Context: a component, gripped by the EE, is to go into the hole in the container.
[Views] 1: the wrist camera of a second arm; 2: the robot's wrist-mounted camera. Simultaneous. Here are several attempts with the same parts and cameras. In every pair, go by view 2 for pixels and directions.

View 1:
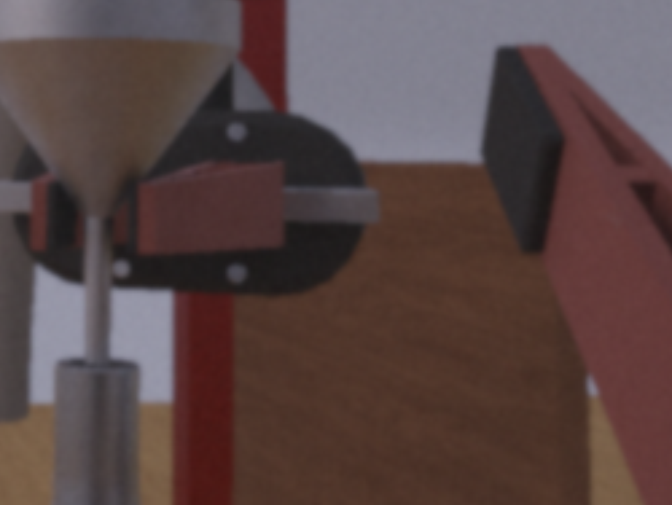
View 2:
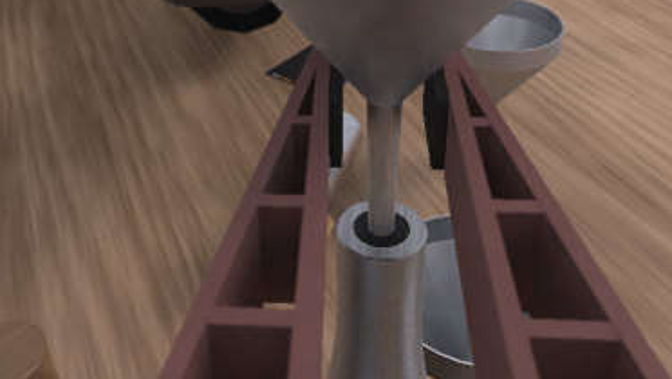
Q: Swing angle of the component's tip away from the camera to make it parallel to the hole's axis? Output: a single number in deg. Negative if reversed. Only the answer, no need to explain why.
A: 0.0
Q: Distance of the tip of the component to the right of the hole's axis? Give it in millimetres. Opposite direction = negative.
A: 0.0
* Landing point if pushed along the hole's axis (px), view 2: (381, 227)
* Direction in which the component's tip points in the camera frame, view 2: [0.05, 0.88, 0.47]

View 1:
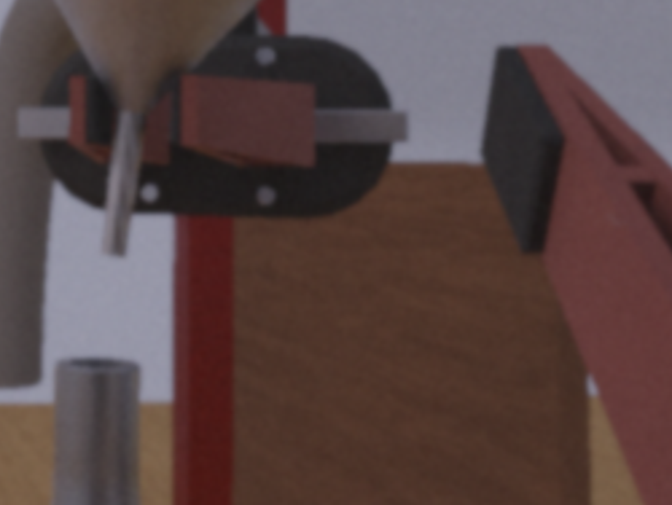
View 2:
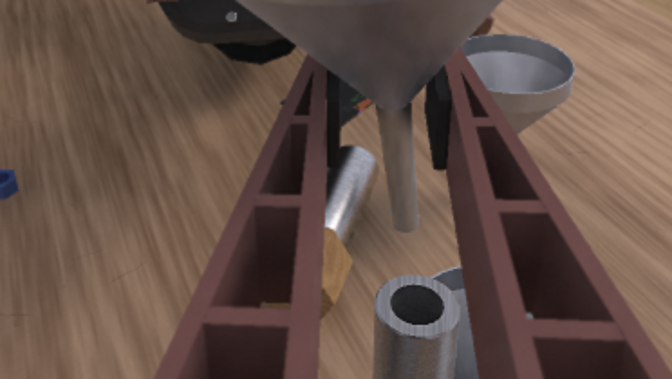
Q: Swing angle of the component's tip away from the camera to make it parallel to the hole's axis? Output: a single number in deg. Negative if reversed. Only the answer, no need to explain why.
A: -3.2
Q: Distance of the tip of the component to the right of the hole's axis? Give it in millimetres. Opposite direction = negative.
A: -3.1
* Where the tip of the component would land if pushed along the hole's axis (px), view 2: (402, 304)
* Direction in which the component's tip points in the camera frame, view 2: [0.17, 0.85, 0.50]
